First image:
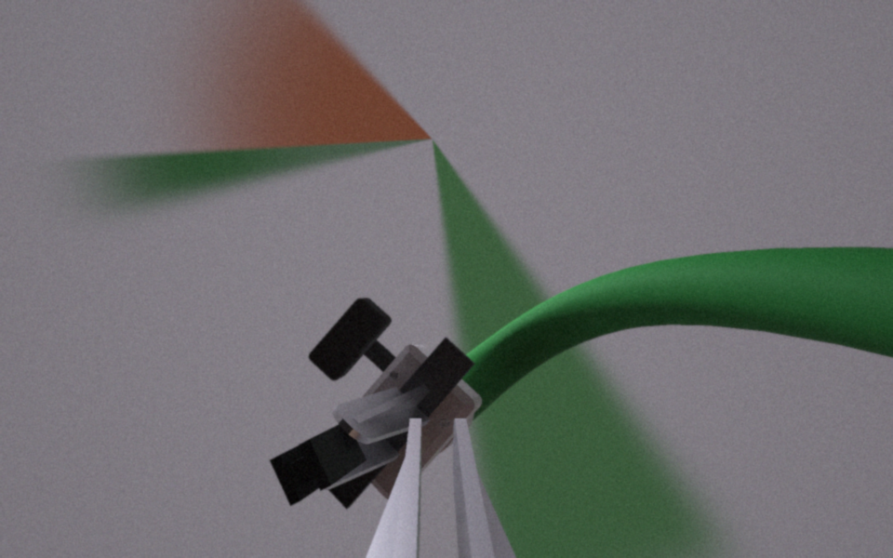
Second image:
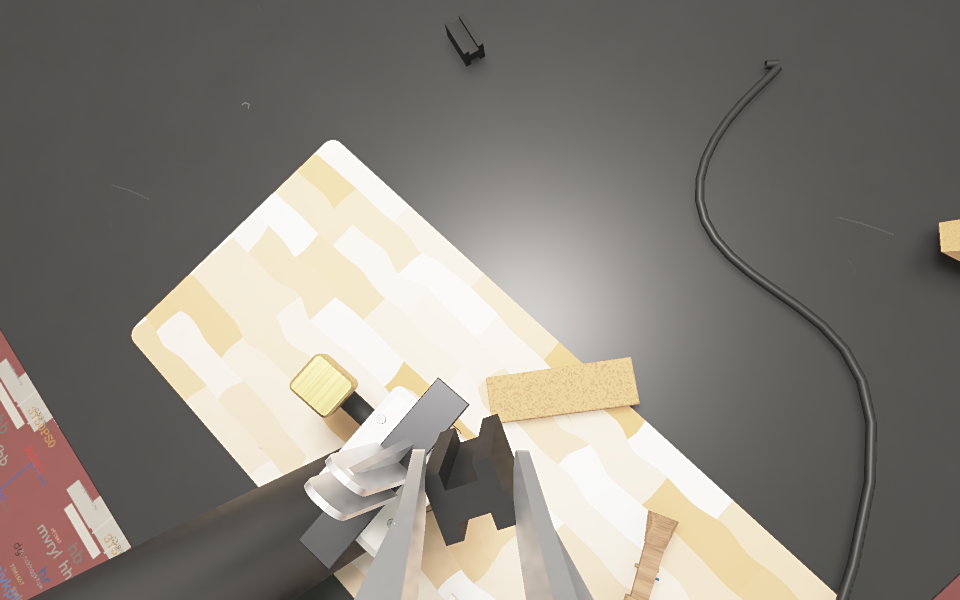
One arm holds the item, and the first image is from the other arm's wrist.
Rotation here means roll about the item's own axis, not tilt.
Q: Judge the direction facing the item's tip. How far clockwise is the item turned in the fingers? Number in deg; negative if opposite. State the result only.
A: 21

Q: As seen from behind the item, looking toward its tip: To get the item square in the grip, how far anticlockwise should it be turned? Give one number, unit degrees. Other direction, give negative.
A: -21

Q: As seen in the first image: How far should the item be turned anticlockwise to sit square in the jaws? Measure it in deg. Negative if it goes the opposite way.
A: 21
